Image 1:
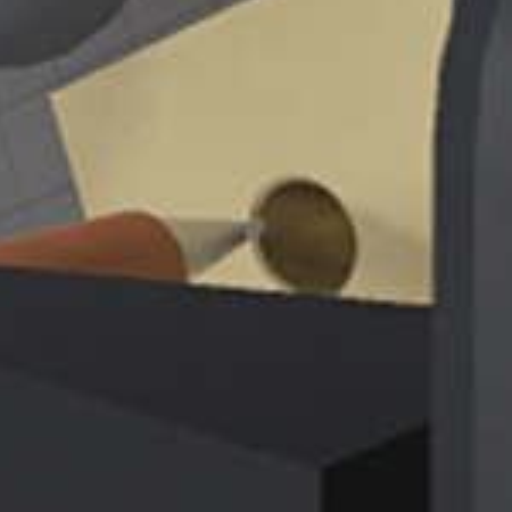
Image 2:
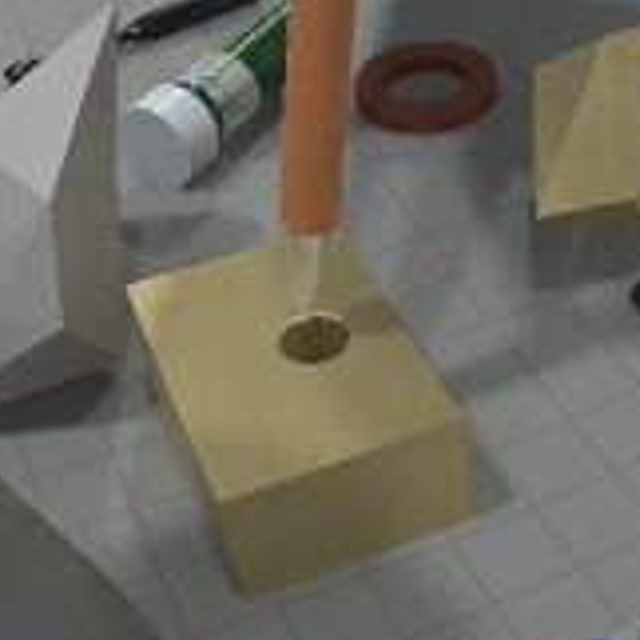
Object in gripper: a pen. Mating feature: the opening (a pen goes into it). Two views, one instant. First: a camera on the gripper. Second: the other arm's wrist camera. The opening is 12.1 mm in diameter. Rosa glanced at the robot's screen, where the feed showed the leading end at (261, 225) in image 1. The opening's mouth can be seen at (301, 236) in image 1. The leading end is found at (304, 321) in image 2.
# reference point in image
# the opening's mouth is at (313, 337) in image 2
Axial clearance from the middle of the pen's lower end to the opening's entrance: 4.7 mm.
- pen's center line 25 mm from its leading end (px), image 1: (113, 266)
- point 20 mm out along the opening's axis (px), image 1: (171, 233)
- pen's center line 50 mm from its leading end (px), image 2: (320, 49)
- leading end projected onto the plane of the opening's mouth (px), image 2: (307, 342)
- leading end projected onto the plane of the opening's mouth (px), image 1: (290, 226)

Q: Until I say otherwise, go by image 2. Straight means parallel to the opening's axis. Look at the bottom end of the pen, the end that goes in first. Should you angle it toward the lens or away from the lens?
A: away

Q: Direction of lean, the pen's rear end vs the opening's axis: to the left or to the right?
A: right

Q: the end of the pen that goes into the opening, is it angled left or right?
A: left

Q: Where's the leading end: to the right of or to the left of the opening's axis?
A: left

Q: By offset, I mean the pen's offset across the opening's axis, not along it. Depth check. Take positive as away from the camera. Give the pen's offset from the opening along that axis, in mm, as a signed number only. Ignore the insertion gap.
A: -1.1

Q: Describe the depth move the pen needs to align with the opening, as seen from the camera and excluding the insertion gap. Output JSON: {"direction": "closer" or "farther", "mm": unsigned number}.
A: {"direction": "farther", "mm": 1.1}

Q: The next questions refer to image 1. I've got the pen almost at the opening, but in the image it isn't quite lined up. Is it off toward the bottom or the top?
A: top
